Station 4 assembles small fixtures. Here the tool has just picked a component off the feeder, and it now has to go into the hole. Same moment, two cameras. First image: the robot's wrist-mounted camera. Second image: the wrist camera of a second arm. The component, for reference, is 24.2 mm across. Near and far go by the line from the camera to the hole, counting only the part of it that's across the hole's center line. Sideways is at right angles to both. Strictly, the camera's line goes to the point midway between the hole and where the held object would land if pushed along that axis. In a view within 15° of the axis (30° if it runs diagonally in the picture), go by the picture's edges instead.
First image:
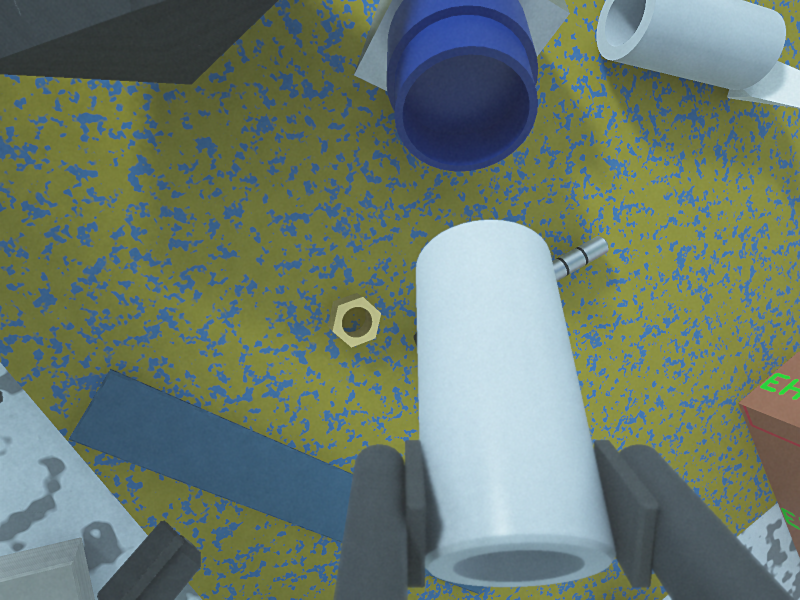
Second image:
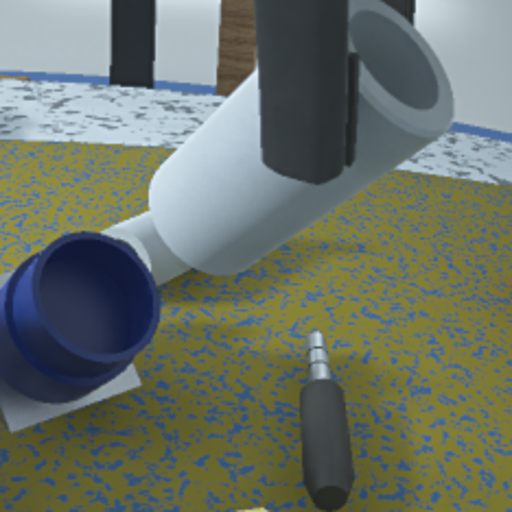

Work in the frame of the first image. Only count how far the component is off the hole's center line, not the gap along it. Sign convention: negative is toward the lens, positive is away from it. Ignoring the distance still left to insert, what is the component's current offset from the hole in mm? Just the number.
2.0

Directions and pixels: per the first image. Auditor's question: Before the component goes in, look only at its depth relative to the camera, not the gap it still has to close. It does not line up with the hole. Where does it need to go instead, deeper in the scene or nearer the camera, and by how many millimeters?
Nearer the camera, 2.0 mm

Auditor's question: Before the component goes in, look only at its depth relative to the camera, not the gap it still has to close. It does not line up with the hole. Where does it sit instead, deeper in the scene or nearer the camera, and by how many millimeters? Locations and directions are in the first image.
Deeper in the scene, 2.0 mm
